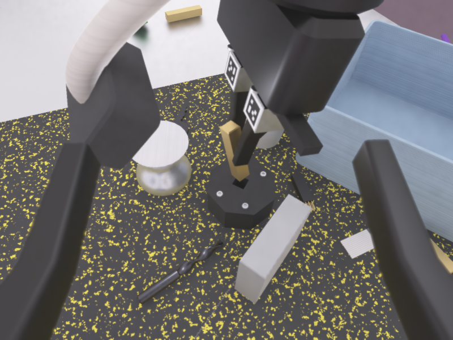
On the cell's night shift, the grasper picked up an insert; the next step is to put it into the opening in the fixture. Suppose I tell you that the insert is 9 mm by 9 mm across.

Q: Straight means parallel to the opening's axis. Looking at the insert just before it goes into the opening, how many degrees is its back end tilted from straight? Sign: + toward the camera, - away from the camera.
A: -5°
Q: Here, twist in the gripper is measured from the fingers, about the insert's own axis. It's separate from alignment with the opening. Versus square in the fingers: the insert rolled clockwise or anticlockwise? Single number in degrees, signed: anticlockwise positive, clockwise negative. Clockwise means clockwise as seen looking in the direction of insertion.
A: +20
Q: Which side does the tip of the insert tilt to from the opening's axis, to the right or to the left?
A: Right
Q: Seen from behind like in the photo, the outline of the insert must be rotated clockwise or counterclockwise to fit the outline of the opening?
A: counterclockwise
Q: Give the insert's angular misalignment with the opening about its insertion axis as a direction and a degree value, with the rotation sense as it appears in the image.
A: clockwise 24 deg
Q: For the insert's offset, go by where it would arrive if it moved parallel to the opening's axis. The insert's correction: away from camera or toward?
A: Away from the camera.
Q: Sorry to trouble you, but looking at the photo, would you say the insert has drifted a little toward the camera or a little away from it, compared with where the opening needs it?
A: toward
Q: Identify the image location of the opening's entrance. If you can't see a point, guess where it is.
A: (240, 182)
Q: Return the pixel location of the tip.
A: (240, 175)
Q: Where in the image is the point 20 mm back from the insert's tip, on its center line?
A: (236, 155)
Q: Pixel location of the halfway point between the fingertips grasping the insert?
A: (235, 151)
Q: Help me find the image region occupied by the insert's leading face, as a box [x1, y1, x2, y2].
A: [233, 169, 248, 181]
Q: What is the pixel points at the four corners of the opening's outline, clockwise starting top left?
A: (237, 174), (249, 179), (243, 189), (231, 184)
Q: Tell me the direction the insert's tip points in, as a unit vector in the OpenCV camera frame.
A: [0.18, 0.65, 0.74]
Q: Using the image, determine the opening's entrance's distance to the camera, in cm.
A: 24.2 cm
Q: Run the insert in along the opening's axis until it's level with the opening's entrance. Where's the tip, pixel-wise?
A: (239, 183)
